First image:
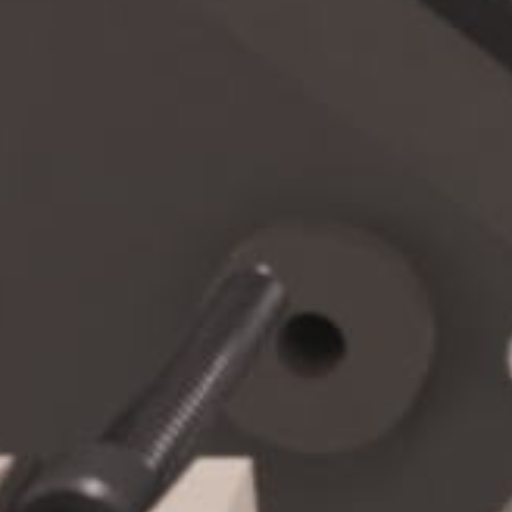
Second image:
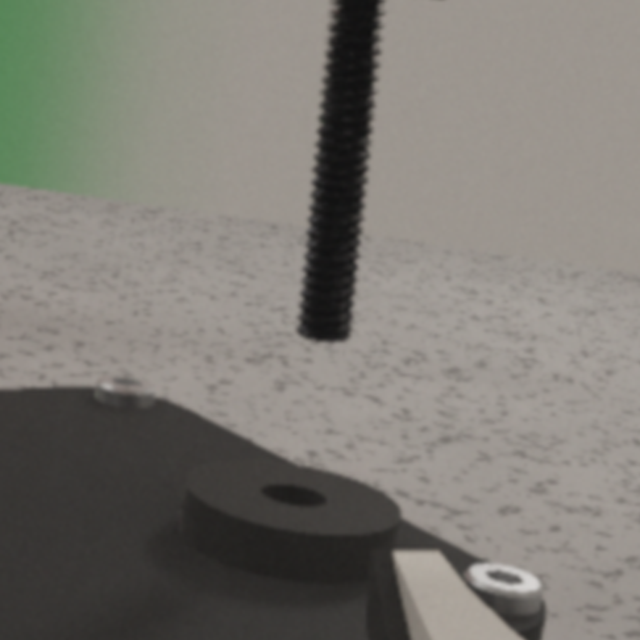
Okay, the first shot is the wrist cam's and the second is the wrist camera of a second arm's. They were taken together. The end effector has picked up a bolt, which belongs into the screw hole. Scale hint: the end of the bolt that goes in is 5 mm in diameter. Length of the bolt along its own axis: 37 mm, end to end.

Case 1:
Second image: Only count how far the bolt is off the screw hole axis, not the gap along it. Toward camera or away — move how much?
8 mm toward the camera.
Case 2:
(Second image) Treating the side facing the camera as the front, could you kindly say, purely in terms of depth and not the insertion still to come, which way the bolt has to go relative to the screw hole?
Toward the front
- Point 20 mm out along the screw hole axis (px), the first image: [254, 442]
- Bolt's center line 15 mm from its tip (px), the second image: [341, 163]
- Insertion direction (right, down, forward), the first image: [0.01, -0.30, 0.95]
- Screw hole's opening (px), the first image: [310, 345]
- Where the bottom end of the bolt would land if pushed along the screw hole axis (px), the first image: [291, 247]
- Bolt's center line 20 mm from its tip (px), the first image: [170, 413]
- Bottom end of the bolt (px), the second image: [323, 335]
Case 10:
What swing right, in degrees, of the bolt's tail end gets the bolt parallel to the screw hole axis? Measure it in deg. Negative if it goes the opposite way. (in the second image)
3
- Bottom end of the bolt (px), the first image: [256, 295]
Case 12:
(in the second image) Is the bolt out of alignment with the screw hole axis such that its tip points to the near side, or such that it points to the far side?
Far side
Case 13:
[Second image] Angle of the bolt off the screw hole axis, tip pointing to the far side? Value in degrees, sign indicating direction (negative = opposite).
3
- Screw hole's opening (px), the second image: [293, 495]
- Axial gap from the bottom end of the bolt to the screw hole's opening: 12 mm
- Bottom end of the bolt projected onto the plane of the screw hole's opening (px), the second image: [301, 467]
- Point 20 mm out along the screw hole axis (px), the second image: [333, 262]
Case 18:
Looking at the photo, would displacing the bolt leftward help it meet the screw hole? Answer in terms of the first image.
No
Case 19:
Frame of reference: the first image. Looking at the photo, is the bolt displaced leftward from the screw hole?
Yes
